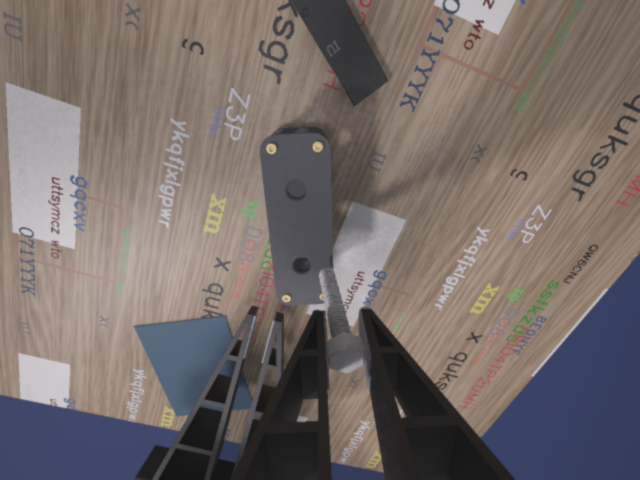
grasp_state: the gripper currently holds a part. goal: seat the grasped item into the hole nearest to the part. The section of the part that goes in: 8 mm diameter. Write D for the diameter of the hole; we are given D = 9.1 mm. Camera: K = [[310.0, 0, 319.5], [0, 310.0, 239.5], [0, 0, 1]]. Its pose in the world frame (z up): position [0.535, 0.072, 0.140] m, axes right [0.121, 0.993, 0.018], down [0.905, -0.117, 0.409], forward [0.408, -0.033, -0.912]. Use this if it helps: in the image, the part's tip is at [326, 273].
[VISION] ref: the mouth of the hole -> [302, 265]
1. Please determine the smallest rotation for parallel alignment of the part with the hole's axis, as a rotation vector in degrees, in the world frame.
[5, -5, 0]
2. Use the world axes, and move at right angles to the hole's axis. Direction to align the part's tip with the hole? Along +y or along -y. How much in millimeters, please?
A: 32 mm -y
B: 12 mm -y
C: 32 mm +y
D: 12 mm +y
B
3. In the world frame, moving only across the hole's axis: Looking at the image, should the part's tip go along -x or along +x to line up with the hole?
-x
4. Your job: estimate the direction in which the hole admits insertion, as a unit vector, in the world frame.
[0.00, 0.00, -1.00]
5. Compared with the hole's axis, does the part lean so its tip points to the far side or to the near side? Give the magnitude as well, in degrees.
4 degrees to the near side
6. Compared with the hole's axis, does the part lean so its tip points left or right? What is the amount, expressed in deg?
6 degrees left
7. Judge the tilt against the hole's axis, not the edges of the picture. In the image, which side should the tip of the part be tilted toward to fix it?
Right
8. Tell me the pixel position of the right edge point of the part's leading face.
[334, 273]
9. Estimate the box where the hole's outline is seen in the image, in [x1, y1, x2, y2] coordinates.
[293, 257, 310, 273]
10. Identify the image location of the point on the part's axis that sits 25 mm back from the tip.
[334, 307]
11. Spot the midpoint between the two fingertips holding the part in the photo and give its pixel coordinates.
[342, 323]
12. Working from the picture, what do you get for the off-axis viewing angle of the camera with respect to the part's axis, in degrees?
36
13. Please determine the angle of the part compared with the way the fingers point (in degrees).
7
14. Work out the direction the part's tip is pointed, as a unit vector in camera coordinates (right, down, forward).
[-0.12, -0.47, 0.87]
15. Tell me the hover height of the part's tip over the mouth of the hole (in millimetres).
7
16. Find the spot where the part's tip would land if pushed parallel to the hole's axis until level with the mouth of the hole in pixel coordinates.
[326, 267]
